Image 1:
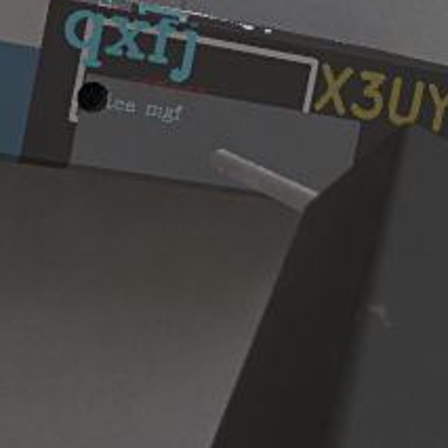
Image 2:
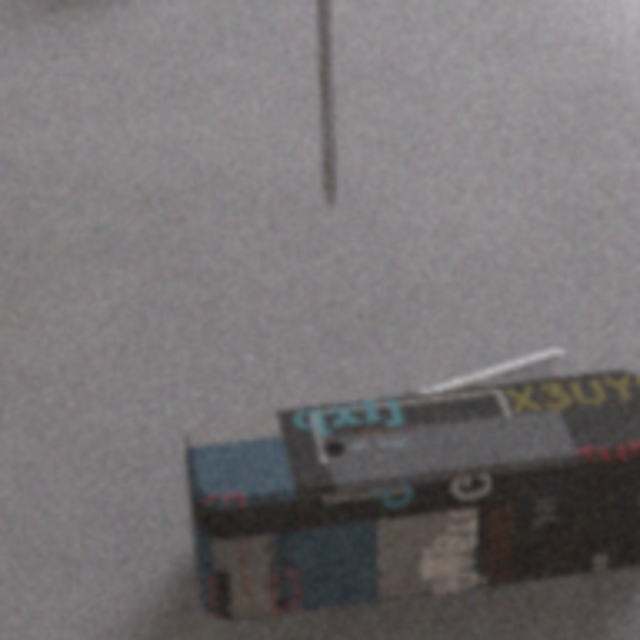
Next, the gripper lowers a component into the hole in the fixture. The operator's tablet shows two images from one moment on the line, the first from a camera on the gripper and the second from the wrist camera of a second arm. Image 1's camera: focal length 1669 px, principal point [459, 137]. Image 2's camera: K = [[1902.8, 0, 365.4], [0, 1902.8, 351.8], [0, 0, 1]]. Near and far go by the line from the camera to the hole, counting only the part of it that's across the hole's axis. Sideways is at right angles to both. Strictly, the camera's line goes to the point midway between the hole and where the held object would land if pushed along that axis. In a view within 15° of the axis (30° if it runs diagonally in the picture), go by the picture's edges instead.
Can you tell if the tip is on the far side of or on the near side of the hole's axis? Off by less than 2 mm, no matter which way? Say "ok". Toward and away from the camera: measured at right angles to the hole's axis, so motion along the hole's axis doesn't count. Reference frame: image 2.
ok

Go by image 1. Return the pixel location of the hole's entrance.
[92, 97]

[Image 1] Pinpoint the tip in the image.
[210, 154]

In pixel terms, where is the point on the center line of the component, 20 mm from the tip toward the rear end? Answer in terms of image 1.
[287, 191]

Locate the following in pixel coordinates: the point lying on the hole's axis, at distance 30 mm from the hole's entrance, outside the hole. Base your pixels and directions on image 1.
[171, 134]

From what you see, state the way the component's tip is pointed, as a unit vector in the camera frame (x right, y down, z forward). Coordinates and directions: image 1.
[-0.45, -0.15, 0.88]

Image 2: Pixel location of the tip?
[330, 208]

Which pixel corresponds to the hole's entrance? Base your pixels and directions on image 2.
[334, 448]

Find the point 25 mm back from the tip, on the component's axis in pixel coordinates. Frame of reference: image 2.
[325, 36]

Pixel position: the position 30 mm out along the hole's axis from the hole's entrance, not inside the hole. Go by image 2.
[328, 274]

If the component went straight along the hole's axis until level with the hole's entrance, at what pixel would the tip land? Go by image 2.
[338, 449]

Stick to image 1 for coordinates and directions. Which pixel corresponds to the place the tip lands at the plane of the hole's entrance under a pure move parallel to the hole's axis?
[96, 101]
